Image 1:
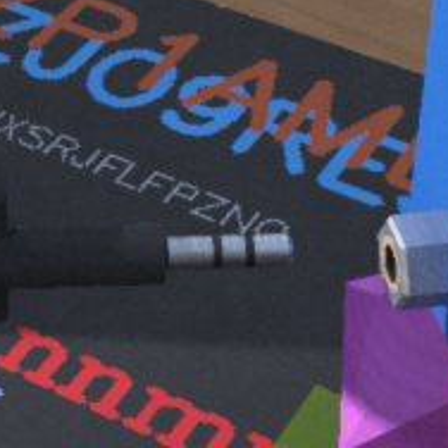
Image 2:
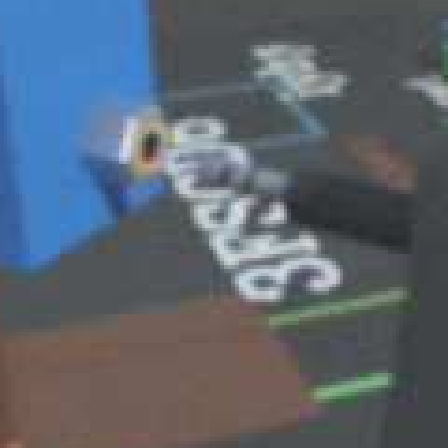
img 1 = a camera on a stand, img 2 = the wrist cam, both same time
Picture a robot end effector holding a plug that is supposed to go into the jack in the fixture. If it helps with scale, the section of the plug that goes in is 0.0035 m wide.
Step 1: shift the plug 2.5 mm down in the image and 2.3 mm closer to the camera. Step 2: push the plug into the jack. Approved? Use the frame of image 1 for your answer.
No. Tilt the plug's tail end 4 degrees down in the image and 4 degrees closer to the camera, pivoting on its tip. Then make that move, and guide it straight in.
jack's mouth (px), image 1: (390, 263)
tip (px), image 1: (291, 249)
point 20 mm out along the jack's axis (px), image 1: (207, 282)
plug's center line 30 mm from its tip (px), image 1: (14, 257)
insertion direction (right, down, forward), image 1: [0.99, -0.08, 0.09]
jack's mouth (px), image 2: (150, 147)
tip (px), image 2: (202, 168)
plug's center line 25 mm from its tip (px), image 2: (382, 216)
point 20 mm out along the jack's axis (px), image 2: (291, 175)
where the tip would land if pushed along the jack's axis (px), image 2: (132, 154)
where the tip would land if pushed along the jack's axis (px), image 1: (381, 240)
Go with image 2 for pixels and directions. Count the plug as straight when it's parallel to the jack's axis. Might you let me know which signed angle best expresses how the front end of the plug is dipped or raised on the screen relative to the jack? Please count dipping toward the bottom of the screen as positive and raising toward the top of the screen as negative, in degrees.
-3°
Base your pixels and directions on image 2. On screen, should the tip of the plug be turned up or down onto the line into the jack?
down
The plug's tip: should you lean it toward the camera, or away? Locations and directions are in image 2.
toward
